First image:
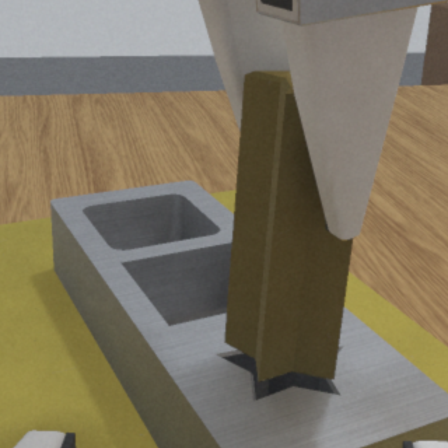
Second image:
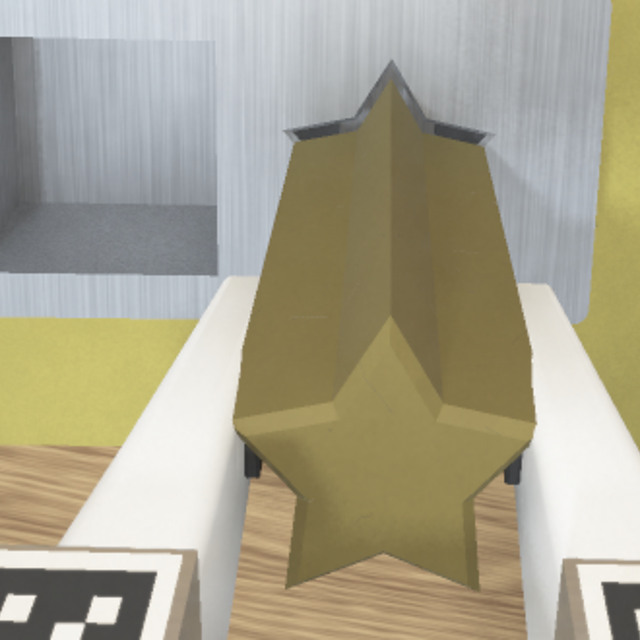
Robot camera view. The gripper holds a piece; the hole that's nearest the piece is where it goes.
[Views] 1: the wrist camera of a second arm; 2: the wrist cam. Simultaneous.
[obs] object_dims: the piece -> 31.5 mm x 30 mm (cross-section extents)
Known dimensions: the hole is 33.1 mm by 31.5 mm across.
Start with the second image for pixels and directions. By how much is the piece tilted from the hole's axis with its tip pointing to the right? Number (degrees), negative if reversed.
1
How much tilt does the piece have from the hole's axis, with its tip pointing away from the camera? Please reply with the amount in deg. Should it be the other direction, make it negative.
2
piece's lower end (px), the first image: [285, 355]
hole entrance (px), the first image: [284, 362]
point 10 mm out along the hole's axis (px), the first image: [287, 330]
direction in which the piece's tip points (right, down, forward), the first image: [-0.08, 0.94, 0.33]
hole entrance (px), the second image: [388, 164]
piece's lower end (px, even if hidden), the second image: [388, 170]
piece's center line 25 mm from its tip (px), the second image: [387, 239]
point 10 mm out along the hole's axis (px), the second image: [389, 191]
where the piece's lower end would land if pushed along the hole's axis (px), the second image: [388, 164]
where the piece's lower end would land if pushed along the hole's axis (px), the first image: [284, 362]
